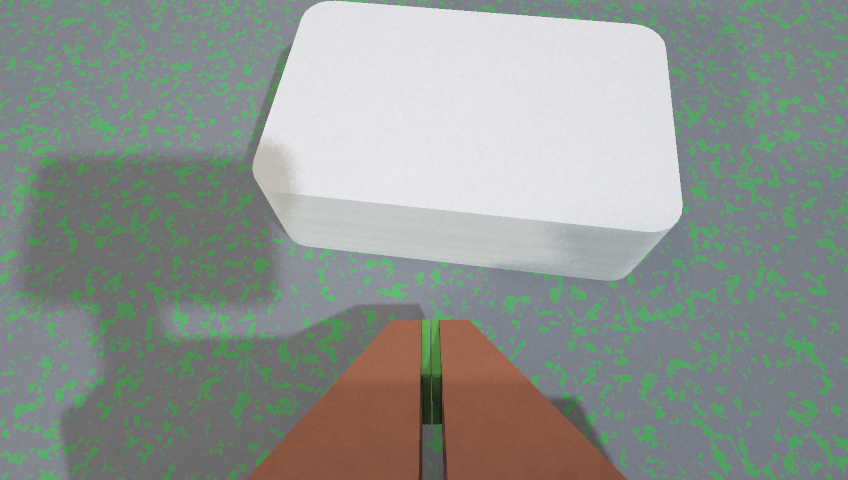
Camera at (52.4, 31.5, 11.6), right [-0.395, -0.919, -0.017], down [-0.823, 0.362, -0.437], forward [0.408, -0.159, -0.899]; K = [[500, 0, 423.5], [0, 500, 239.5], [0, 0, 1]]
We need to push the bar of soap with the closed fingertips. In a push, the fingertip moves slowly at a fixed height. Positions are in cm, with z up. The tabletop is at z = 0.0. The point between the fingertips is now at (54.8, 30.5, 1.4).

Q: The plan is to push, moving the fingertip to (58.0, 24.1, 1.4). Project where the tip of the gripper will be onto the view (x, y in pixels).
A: (613, 127)

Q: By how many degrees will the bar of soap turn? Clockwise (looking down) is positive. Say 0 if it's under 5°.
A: -37

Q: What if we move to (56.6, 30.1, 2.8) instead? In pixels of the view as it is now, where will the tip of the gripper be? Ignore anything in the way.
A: (412, 234)

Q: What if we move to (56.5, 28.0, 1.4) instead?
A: (503, 230)

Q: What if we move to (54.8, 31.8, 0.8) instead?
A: (376, 372)
